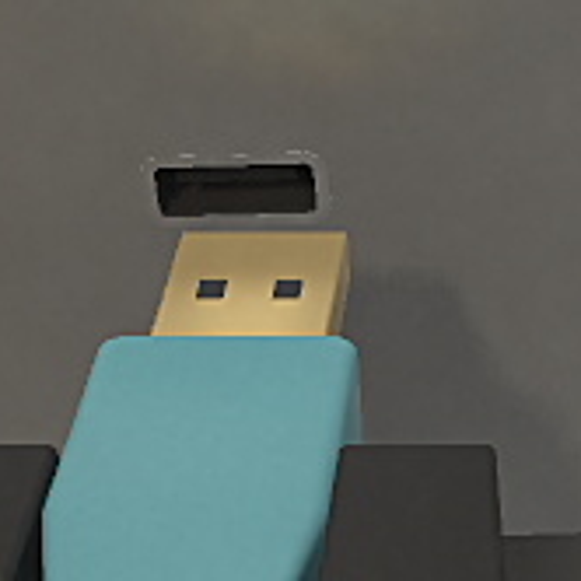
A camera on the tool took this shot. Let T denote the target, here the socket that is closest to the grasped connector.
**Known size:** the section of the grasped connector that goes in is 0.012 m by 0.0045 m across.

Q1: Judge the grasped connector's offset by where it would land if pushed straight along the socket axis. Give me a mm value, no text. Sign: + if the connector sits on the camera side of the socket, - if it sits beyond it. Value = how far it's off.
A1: 6.4
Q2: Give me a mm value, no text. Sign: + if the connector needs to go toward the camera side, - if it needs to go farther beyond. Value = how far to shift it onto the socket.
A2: -6.4
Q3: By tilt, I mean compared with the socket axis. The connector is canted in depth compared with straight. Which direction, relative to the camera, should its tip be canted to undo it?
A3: Toward the camera
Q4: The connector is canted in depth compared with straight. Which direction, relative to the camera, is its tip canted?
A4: Away from the camera
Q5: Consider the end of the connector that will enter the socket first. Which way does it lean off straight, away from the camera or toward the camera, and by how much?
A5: Away from the camera, 3°
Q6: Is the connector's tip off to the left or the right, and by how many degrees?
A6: The right, 2°
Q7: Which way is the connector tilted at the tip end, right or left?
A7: Right
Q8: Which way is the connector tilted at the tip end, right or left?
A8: Right
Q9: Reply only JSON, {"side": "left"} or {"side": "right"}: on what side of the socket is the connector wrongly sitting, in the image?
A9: {"side": "right"}
